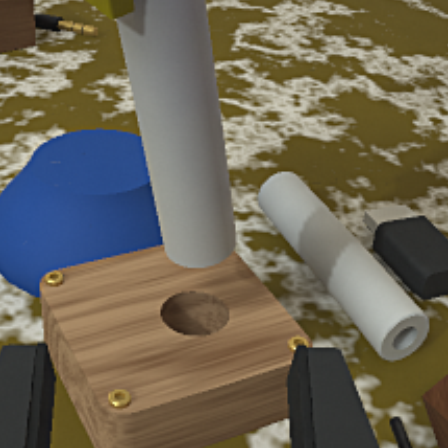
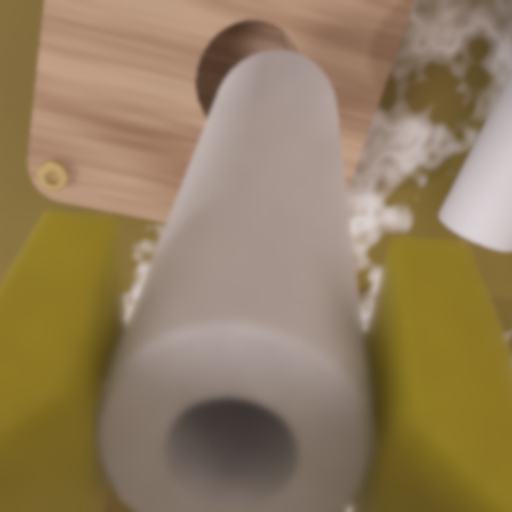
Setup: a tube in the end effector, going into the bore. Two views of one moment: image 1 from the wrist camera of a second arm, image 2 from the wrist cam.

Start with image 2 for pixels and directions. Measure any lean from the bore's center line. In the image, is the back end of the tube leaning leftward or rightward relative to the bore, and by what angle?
Leftward, 13°
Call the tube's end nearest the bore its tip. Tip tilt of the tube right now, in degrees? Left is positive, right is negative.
-13°
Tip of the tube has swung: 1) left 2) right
2
